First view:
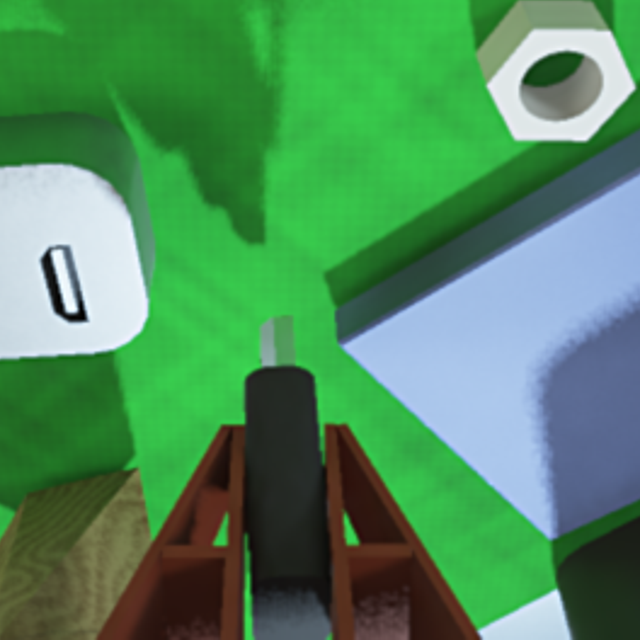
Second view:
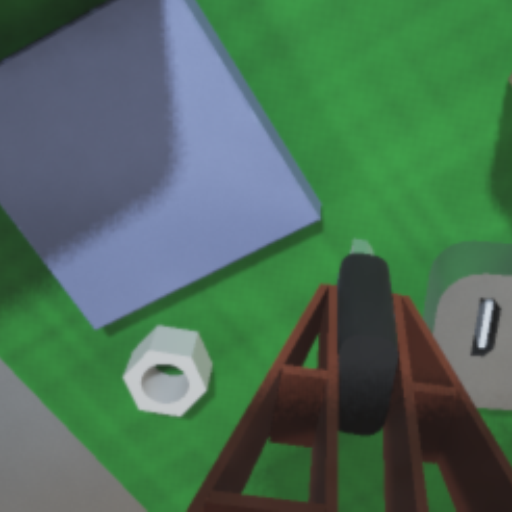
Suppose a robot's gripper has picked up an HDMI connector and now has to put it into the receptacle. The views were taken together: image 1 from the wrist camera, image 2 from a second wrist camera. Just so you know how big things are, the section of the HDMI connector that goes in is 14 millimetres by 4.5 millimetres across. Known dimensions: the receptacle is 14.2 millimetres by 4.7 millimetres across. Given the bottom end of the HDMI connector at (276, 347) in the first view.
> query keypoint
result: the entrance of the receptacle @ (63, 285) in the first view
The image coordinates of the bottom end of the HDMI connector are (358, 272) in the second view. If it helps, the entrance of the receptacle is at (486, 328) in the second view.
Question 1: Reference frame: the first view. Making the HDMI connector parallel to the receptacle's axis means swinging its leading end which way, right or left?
right
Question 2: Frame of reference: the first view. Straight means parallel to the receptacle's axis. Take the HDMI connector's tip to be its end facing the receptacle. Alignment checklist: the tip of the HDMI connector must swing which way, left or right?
right
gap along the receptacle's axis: 1.9 mm
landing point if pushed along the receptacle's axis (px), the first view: (276, 337)
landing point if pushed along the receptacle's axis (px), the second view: (358, 266)
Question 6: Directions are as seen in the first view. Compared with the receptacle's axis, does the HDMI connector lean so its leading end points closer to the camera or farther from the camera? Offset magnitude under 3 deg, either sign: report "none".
closer
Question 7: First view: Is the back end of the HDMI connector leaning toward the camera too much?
No
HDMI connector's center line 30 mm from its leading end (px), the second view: (362, 362)
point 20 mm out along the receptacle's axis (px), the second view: (508, 400)
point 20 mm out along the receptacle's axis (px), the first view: (34, 400)
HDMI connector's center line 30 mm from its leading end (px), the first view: (288, 559)
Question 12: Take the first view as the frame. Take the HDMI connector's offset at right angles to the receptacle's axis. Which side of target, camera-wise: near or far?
Far.
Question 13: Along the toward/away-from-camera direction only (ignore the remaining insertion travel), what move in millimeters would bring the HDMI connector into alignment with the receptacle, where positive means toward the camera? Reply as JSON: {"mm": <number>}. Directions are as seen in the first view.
{"mm": 5.7}
